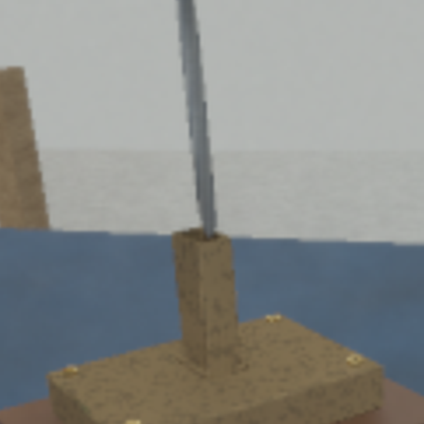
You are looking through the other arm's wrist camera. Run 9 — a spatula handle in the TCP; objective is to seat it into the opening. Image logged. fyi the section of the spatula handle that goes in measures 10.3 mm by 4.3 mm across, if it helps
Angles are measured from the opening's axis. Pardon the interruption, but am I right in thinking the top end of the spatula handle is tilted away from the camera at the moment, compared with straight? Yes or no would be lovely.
No
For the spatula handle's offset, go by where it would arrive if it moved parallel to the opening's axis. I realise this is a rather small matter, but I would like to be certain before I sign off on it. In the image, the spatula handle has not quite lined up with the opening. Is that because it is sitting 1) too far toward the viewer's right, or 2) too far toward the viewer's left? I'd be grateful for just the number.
1
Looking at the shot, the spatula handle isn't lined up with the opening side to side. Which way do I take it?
Left
